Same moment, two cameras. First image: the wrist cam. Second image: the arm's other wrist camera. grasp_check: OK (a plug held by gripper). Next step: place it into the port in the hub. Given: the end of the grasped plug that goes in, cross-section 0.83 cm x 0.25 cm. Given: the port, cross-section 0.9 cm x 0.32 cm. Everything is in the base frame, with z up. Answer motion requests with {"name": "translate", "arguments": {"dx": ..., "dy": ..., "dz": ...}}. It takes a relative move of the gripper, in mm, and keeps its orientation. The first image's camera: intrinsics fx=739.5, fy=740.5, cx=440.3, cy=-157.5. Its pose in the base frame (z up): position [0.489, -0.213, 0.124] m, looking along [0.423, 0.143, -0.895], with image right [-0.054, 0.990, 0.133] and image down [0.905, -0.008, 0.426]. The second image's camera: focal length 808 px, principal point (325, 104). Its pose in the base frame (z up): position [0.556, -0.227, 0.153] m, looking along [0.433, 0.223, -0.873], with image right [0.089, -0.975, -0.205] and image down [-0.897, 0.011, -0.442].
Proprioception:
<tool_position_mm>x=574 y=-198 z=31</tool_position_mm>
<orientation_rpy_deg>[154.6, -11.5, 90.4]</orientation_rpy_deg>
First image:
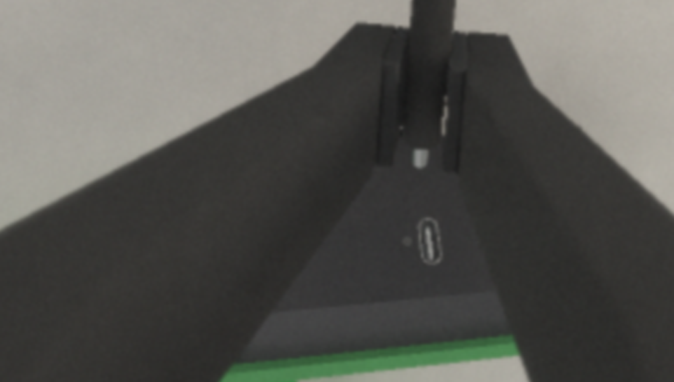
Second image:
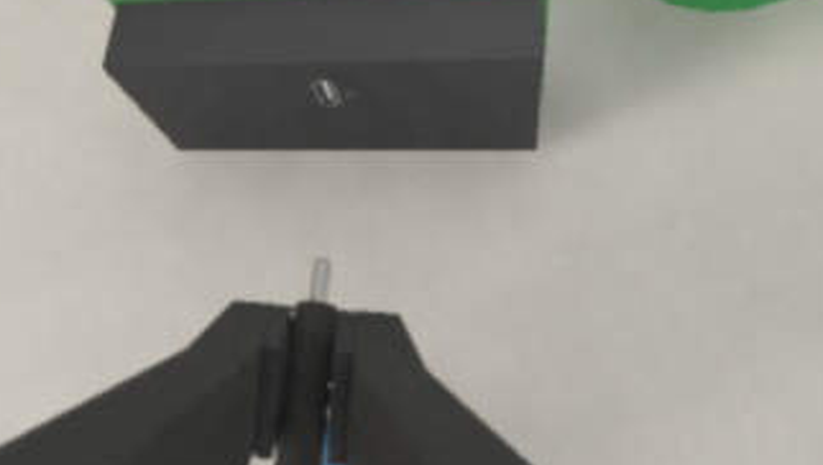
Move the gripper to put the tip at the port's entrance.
{"name": "translate", "arguments": {"dx": 33, "dy": 4, "dz": -7}}
